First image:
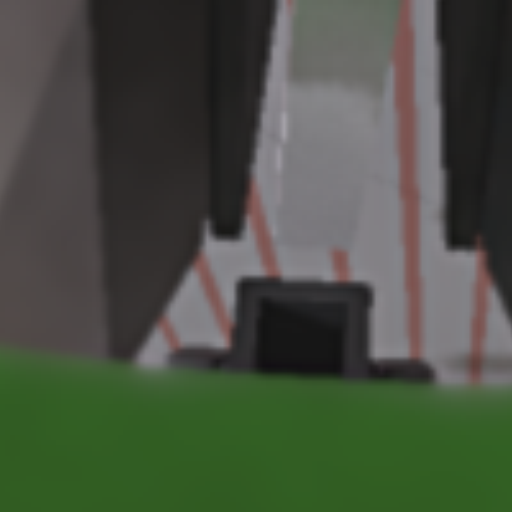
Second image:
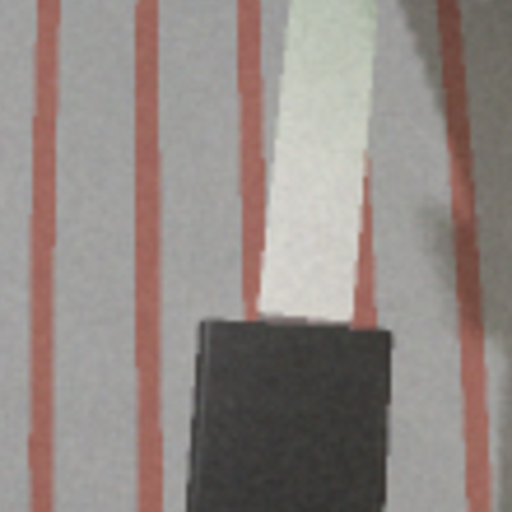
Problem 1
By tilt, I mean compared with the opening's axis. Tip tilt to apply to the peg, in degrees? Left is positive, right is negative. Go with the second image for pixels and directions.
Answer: -2°

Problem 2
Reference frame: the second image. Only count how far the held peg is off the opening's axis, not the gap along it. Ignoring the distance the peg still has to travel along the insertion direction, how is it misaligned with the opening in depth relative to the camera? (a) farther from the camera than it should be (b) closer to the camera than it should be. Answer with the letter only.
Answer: a

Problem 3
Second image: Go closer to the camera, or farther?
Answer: Closer.

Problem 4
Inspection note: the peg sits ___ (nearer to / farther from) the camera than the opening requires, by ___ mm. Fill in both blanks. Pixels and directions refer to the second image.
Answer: Farther from, 11.5 mm
